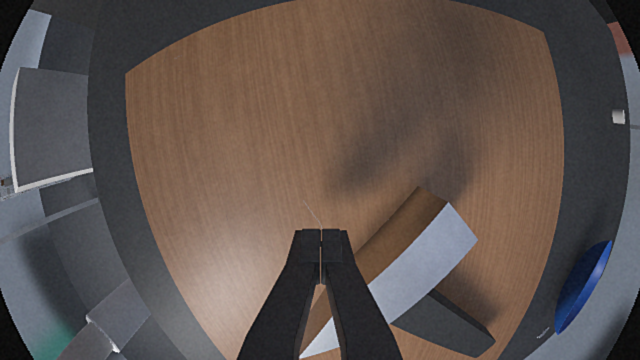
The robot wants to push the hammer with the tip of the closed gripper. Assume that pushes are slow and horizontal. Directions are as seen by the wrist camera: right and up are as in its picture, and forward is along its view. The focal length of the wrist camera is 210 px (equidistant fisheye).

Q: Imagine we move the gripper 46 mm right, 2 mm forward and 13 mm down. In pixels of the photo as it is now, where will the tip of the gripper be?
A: (414, 260)

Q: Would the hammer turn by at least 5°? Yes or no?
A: Yes
